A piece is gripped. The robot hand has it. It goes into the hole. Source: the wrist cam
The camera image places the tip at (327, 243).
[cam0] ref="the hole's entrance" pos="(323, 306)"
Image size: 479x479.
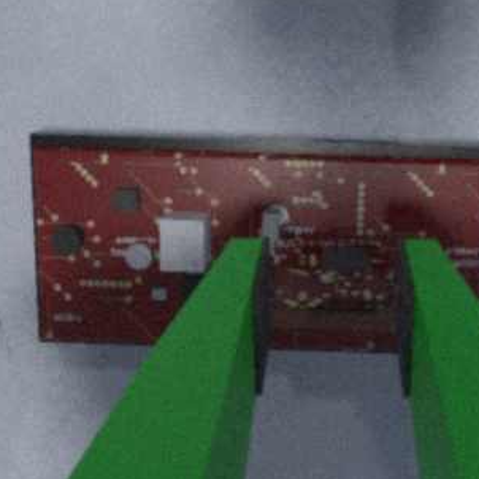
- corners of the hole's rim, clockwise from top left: (271, 300), (375, 303), (375, 312), (271, 309)
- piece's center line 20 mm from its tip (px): (331, 272)
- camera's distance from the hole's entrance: 17.0 cm
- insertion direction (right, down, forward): [0.02, -0.21, 0.98]
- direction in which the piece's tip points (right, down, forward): [-0.02, -0.21, 0.98]
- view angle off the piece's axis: 15°
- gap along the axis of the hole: 2.3 mm
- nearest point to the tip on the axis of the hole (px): (323, 310)
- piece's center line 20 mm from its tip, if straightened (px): (326, 271)
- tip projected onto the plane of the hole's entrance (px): (327, 240)

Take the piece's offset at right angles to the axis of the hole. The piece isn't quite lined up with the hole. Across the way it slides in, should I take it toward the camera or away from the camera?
away

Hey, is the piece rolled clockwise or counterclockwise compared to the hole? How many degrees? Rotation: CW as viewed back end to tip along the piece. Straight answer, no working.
1° counterclockwise
